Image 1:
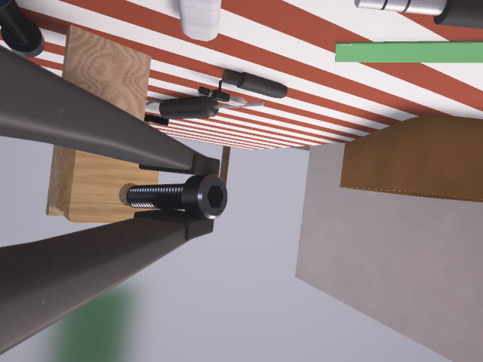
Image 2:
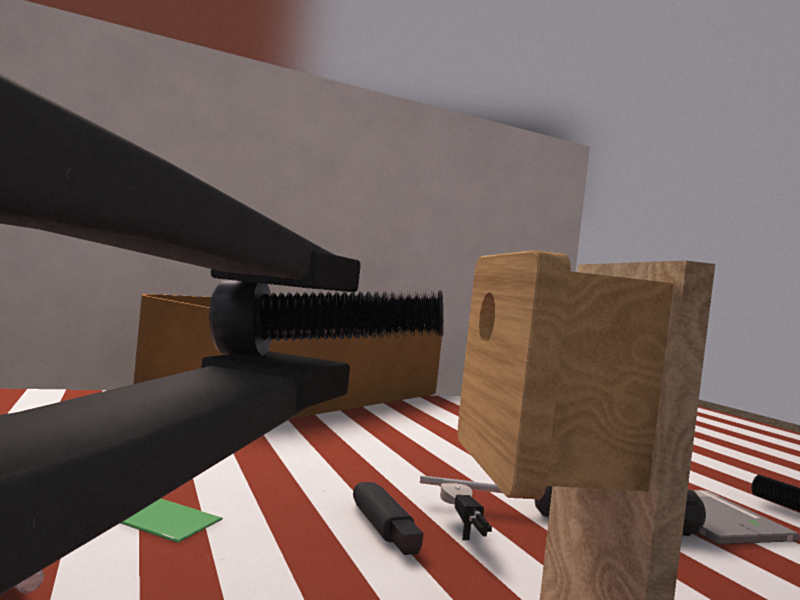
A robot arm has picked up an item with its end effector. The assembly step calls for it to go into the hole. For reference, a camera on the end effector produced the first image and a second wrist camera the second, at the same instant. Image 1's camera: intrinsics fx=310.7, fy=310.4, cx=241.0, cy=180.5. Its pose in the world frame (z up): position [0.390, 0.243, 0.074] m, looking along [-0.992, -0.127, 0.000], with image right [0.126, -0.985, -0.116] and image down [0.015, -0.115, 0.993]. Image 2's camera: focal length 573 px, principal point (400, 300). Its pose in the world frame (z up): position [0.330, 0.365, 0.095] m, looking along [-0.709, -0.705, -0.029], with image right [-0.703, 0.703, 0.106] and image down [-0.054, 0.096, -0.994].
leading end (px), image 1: (135, 196)
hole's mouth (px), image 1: (130, 194)
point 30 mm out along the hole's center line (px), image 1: (157, 201)
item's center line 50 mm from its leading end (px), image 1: (208, 196)
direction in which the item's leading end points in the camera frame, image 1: [-0.81, 0.03, 0.58]
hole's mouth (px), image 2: (486, 317)
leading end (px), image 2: (442, 313)
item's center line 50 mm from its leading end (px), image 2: (236, 317)
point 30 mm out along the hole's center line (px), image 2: (366, 305)
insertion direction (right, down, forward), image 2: [0.98, 0.10, 0.15]
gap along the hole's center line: 11.8 mm
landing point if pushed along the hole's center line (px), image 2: (489, 318)
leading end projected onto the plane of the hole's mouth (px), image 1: (125, 194)

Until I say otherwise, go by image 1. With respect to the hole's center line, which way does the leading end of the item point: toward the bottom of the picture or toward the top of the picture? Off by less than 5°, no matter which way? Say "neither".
down

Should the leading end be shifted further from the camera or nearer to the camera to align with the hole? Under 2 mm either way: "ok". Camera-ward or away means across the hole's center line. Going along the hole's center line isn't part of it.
further

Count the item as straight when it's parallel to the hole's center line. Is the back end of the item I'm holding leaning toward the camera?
No.

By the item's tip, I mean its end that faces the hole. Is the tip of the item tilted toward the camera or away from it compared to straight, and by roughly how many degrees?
Toward the camera, 9°
